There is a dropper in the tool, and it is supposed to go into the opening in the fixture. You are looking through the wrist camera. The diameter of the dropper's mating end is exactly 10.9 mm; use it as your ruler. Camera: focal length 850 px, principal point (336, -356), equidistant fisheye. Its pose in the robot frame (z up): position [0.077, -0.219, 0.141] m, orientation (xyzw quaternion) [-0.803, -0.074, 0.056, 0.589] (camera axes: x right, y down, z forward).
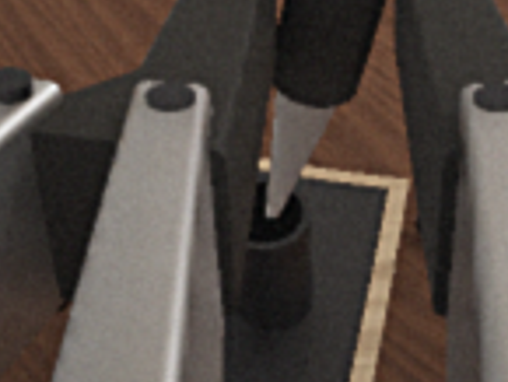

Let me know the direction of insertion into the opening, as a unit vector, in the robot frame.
[0.00, 0.00, -1.00]
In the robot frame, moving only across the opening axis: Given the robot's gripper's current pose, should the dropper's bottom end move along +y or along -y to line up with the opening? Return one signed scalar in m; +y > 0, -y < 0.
0.0074
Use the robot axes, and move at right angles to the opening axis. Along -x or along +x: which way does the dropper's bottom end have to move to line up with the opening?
-x
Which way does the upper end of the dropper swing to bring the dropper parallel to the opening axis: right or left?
left
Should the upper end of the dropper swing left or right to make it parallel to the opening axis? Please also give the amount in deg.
14° left
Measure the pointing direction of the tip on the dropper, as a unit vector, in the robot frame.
[-0.20, -0.16, -0.97]
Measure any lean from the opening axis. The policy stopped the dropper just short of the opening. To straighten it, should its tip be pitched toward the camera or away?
Its tip should be pitched away from the camera.
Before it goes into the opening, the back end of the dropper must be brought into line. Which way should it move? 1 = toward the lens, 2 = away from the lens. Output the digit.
1
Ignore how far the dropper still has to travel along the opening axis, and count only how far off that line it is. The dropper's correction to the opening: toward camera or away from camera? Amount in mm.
Away from camera, 8.3 mm.
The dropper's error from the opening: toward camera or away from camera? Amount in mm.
Toward camera, 8.3 mm.
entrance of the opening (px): (263, 212)
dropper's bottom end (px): (272, 213)
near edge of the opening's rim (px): (266, 243)
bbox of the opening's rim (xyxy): [224, 182, 303, 243]
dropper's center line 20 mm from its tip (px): (294, 141)
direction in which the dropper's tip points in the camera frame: [-0.22, 0.96, 0.18]
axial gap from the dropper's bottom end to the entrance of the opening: 0.0113 m
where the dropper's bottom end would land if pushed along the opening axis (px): (275, 245)
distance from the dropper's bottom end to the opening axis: 0.0084 m
